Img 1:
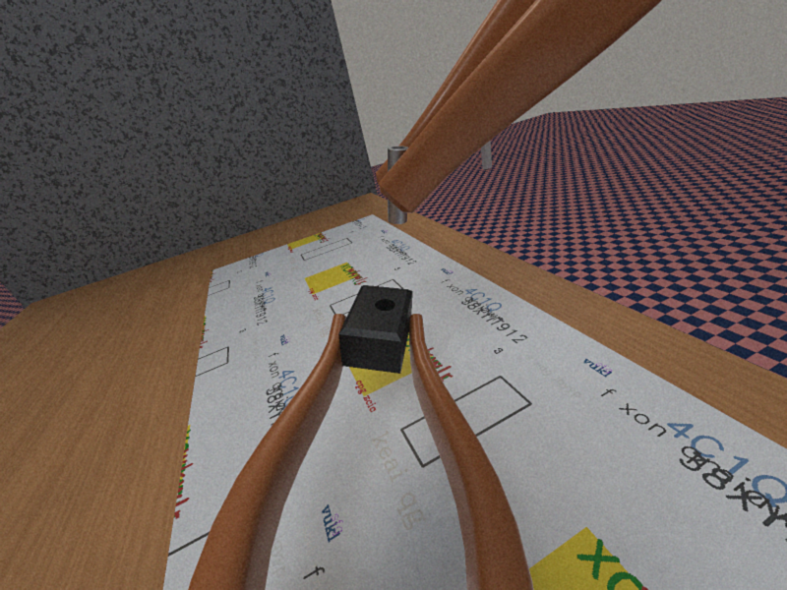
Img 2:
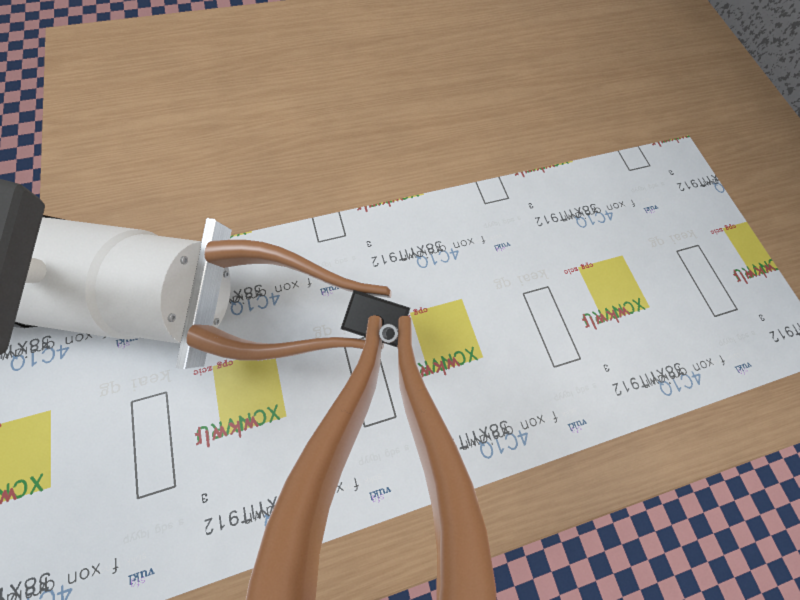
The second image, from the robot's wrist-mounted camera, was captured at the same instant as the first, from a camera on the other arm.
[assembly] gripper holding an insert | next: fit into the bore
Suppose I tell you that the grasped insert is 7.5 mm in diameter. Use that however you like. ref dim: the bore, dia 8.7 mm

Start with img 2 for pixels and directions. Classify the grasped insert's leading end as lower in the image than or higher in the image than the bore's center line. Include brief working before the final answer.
Tip at (391, 333), bore at (376, 322)
Gap along the axis ≈ 33.0 mm
Pushed straight in, it lands at (393, 333)
Its miss has a component of 11.0 px down in the image
Scale that way ≈ 1.75 px/mm
Offset = 11.0 / 1.75 = 6.3 mm
=> lower

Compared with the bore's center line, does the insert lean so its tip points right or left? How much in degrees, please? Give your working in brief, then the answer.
Tip at (391, 333)
20 mm back along its center line: (389, 333)
If it were straight, that would be at (389, 333)
The difference has a component of 0.0 px right
At about 2.39 px/mm, that's 0.0 / 2.39 = 0.0 mm
Its rear end leans asin(0.0 / 20) = 0° that way
=> 0°
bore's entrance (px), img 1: (385, 304)
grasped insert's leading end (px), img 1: (397, 220)
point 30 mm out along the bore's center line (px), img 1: (384, 238)
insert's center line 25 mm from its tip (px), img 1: (398, 152)
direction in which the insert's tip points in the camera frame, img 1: [-0.01, 0.83, 0.56]
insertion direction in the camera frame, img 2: [0.02, 0.10, 0.99]
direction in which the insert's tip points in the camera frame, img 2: [0.02, 0.10, 0.99]
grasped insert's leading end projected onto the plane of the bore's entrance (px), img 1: (396, 291)

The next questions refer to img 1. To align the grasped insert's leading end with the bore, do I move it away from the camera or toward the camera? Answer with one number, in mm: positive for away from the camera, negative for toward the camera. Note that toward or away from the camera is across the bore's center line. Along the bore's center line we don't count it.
-10.6

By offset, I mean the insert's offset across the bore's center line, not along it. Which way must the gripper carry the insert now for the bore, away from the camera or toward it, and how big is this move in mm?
Toward the camera, 10.6 mm.

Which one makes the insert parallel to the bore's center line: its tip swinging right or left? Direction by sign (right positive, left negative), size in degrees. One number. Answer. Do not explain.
0
